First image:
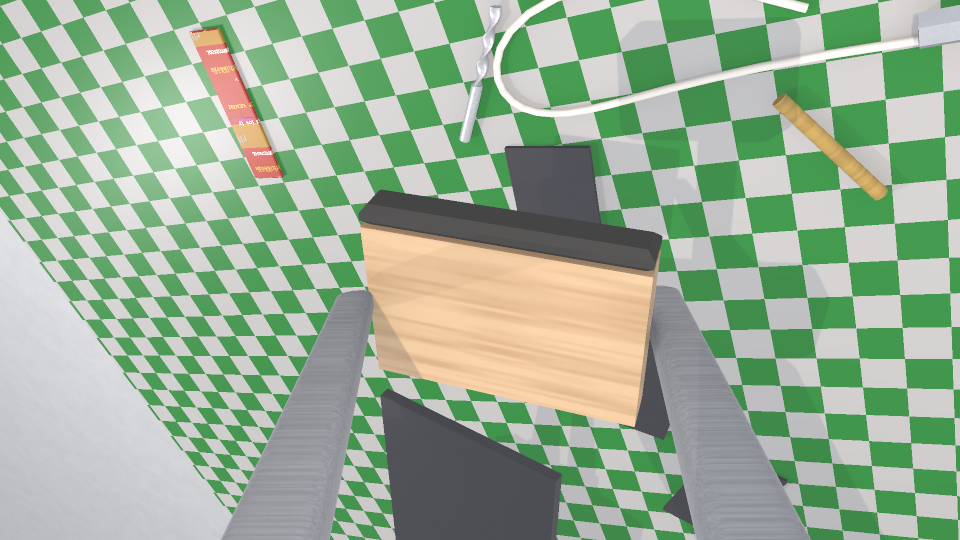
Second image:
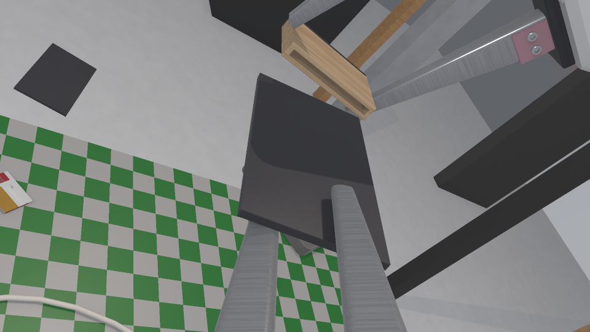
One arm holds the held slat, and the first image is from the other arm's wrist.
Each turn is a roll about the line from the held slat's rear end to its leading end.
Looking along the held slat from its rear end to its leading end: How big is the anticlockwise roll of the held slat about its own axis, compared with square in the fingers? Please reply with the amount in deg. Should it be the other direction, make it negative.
-29
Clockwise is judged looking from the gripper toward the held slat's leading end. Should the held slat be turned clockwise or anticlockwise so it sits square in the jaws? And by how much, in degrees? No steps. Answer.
29° anticlockwise
